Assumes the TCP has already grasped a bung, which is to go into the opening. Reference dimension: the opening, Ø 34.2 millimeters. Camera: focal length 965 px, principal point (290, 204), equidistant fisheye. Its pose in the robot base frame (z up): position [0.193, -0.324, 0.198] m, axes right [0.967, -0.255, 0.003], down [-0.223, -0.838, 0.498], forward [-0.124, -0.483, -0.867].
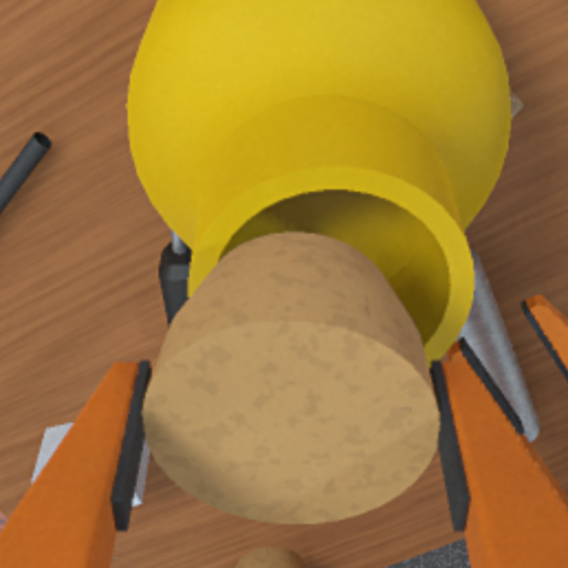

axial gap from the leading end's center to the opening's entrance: 6.3 mm
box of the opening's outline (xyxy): [213, 190, 450, 384]
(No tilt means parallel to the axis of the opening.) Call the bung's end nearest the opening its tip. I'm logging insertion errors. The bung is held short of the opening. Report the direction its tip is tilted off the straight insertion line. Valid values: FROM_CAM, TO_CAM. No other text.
TO_CAM
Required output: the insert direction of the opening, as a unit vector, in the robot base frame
[0.00, 0.00, -1.00]
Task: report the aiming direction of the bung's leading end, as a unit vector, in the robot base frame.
[0.05, 0.05, -1.00]
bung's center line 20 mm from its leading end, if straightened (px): (297, 408)
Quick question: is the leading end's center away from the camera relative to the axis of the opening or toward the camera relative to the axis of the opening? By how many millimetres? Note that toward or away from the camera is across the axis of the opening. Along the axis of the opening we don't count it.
toward, 1.9 mm
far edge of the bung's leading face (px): (300, 379)
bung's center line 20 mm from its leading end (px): (291, 416)
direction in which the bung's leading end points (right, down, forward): [0.04, -0.55, 0.83]
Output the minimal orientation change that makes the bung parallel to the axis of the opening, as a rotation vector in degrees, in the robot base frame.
[-3, 3, 0]
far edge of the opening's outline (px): (334, 384)
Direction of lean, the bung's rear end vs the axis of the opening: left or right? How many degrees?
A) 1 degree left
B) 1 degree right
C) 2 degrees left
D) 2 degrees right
C
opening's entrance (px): (332, 294)
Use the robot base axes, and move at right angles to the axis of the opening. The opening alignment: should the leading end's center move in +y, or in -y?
-y
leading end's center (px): (296, 310)
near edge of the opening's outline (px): (328, 189)
